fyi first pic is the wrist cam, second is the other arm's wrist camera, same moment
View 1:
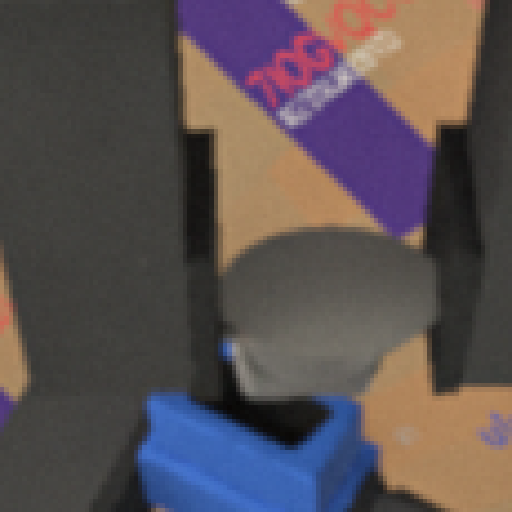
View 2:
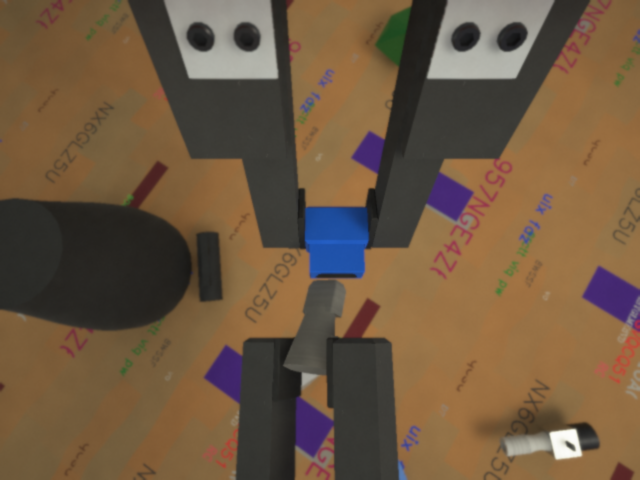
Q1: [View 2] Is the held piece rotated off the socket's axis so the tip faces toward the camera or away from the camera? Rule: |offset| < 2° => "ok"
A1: away
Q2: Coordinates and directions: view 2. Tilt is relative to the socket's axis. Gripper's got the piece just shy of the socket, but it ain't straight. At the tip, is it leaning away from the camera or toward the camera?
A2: Away
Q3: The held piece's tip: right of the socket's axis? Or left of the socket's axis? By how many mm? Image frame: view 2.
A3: left, 3.4 mm
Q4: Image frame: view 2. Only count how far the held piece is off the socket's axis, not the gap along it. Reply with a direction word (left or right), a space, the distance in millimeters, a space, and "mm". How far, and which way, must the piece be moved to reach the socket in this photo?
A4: right 3.4 mm
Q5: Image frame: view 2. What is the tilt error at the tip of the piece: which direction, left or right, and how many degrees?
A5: Right, 11.6°
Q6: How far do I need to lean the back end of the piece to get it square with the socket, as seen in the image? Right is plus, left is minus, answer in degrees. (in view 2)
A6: 11.6°
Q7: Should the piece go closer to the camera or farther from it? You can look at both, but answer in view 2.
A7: Closer
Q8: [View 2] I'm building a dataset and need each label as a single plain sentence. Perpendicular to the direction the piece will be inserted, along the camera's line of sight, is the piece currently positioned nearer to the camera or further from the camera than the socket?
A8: It is positioned further from the camera.
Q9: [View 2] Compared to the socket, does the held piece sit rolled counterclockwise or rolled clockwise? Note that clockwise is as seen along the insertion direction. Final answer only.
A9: counterclockwise
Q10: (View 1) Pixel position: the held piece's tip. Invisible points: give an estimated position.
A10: (303, 374)
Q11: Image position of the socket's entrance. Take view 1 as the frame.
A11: (254, 401)
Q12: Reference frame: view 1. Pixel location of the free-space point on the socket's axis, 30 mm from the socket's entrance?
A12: (238, 230)
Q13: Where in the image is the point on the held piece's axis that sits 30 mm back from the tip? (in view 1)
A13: (331, 292)
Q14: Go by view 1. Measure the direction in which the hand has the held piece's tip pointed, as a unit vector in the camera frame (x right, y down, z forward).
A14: [-0.01, 0.27, 0.96]
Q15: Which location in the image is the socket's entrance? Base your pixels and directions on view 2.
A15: (336, 275)
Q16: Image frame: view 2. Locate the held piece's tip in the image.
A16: (326, 282)
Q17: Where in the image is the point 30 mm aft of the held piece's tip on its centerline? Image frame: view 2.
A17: (308, 368)
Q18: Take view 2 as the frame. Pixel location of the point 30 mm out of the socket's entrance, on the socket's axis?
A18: (338, 367)
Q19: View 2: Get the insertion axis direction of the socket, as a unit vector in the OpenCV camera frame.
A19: [0.00, -0.94, 0.34]
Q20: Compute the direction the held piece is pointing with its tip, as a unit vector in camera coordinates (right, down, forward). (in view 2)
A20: [0.21, -0.83, 0.52]
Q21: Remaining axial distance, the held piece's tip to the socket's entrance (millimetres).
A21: 1.6 mm
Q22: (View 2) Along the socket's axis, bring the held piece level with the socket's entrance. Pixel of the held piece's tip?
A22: (326, 278)
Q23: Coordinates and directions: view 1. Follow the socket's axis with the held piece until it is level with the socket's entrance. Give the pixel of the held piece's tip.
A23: (303, 382)
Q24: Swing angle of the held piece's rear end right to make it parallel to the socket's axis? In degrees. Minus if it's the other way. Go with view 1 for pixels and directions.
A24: -4.1
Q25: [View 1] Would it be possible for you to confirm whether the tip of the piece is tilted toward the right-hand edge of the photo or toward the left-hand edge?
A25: It is tilted toward the left-hand edge.
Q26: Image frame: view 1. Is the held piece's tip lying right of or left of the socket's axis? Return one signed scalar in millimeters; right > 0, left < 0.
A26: 4.9
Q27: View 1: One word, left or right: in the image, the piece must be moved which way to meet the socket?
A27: left
